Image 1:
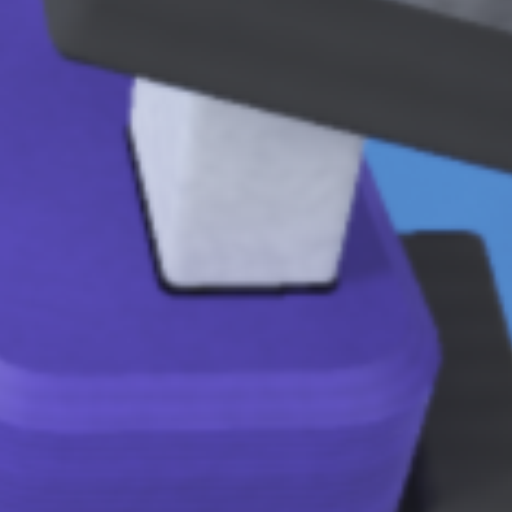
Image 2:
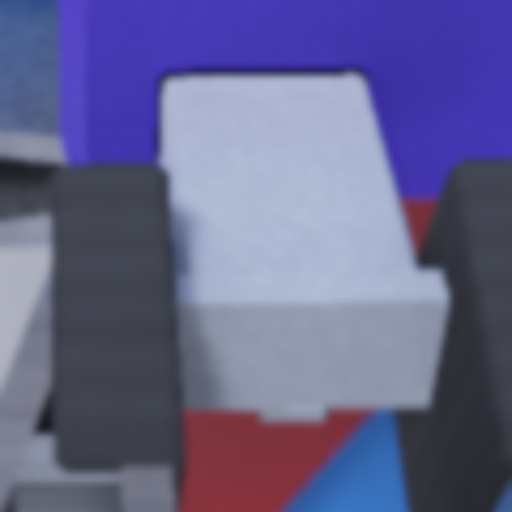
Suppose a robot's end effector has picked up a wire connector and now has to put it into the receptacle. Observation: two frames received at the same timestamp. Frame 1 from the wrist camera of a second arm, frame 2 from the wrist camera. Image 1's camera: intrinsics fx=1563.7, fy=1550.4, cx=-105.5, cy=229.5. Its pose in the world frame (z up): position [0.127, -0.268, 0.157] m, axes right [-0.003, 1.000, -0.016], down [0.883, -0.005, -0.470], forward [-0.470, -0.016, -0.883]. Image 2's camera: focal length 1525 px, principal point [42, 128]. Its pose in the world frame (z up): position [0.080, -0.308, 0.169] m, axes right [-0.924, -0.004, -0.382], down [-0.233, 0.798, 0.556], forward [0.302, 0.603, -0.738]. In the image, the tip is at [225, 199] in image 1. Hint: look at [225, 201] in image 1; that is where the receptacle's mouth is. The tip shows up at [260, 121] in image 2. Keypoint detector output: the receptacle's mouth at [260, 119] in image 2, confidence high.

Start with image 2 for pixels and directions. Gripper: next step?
It's lined up and straight, so slide it straight in.
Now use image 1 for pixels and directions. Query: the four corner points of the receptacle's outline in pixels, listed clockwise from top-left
[121, 120], [282, 117], [345, 294], [159, 298]
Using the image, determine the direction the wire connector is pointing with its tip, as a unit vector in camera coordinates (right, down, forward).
[0.01, 0.77, 0.64]
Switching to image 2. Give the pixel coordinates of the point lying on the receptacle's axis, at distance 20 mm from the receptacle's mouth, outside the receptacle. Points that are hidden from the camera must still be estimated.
[306, 371]
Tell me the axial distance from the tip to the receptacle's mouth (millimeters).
0.1 mm
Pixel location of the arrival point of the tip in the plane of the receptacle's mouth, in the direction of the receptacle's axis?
[260, 119]
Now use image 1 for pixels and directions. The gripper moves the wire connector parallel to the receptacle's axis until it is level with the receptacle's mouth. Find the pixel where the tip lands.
[225, 201]
